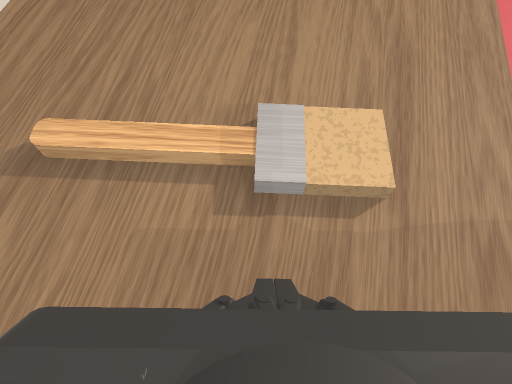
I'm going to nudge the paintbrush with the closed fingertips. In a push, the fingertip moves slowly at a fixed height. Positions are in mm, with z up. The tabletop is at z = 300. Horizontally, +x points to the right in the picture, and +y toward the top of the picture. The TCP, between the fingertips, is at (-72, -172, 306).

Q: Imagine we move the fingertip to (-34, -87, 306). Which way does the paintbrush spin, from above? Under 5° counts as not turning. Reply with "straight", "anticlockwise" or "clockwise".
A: anticlockwise

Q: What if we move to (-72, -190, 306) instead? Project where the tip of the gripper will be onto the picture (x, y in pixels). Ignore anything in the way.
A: (274, 331)

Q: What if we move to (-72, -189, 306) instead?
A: (274, 329)
